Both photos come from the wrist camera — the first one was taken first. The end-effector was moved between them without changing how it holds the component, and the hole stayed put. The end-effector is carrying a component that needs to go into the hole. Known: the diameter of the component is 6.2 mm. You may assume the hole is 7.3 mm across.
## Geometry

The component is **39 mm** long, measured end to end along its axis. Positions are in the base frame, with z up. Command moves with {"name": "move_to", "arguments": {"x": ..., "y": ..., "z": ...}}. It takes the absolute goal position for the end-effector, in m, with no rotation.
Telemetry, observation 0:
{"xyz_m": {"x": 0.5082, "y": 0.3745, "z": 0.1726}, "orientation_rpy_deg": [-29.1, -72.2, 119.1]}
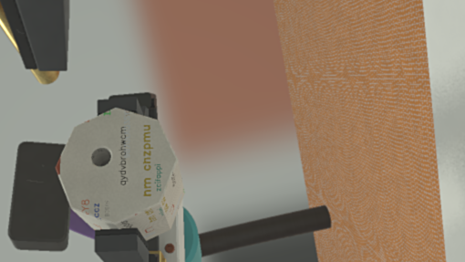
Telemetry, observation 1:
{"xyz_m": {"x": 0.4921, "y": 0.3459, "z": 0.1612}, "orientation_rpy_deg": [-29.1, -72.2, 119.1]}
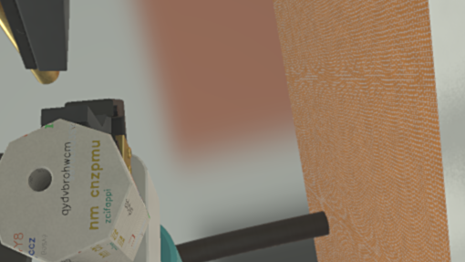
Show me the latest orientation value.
[-29.1, -72.2, 119.1]
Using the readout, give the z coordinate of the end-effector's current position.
0.1612
